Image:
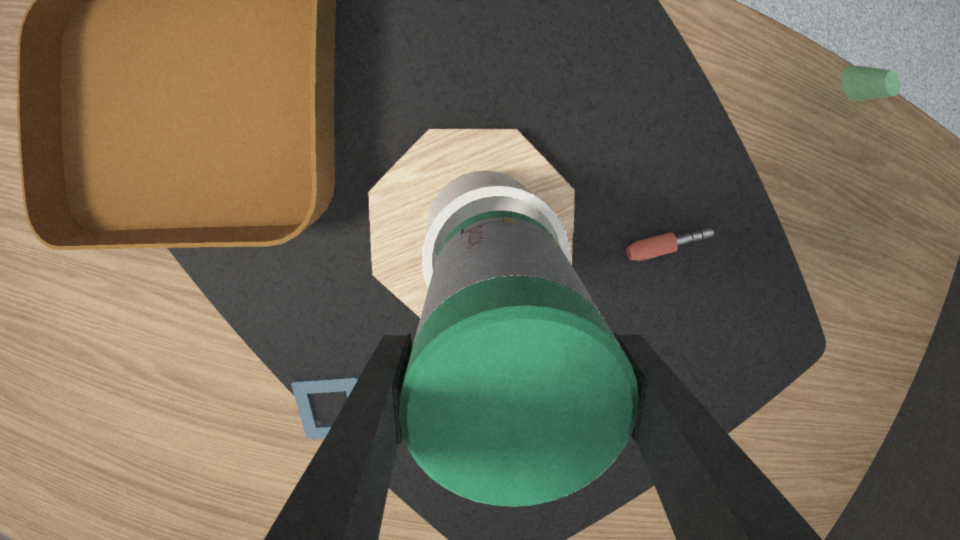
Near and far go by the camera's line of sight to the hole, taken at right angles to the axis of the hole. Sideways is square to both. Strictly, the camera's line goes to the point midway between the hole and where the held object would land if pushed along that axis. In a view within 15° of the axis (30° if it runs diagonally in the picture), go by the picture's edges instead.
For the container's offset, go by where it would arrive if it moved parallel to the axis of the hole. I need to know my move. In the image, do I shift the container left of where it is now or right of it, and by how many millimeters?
Right of it, 1 mm
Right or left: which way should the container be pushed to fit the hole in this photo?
It should be pushed to the right.
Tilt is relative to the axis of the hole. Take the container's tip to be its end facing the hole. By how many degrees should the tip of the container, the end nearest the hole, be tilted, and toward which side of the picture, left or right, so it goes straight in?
4° to the left
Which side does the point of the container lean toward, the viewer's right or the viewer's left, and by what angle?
The viewer's right, 4°
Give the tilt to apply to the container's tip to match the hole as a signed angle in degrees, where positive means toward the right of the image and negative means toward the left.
-4°
